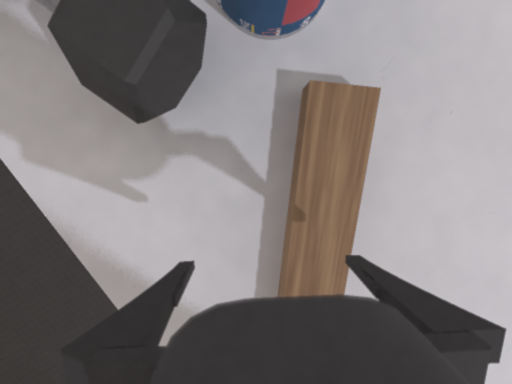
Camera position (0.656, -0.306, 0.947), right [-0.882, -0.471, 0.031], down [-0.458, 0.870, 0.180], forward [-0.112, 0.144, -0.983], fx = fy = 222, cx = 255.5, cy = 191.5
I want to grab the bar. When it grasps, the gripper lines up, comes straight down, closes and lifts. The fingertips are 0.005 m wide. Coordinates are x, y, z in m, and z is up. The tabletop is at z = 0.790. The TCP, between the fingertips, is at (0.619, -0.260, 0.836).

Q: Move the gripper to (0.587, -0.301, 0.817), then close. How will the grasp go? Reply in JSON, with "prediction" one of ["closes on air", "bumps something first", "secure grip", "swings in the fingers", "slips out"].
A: {"prediction": "closes on air"}
